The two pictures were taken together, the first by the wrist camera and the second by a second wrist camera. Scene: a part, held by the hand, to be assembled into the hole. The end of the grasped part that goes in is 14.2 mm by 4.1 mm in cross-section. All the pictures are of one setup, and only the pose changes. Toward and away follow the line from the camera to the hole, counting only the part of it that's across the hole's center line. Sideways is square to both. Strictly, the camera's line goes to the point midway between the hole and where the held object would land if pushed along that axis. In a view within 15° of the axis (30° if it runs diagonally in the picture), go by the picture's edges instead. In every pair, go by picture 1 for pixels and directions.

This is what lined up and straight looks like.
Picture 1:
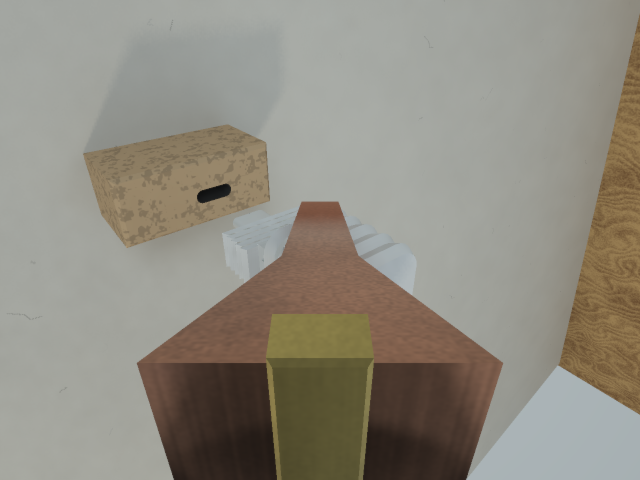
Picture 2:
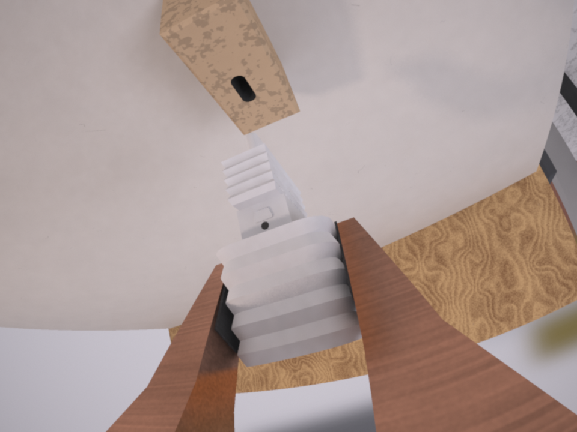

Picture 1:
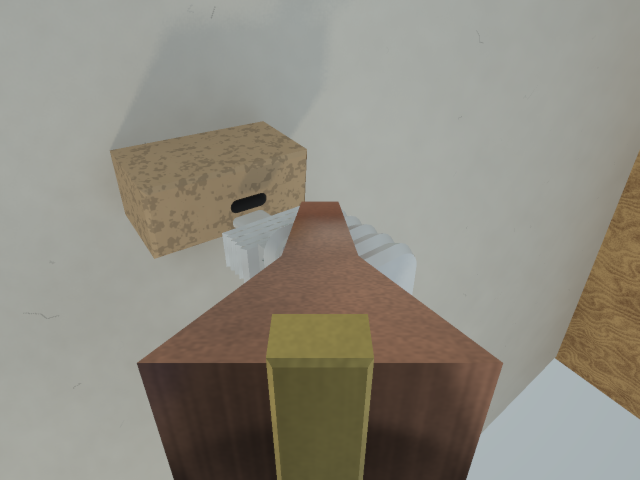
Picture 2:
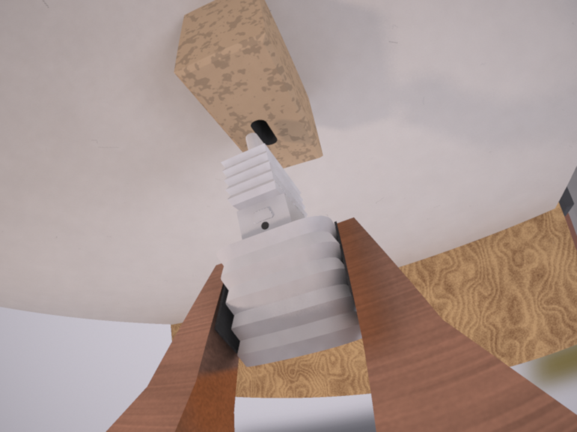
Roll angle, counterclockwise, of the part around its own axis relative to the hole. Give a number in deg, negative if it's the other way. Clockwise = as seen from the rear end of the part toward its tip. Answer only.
0

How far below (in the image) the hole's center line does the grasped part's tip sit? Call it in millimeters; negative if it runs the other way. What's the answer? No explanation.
5

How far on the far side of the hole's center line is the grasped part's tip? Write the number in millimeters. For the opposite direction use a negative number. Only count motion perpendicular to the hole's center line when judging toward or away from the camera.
-1

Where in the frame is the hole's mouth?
[249, 202]

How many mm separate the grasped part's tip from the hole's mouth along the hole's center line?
7 mm
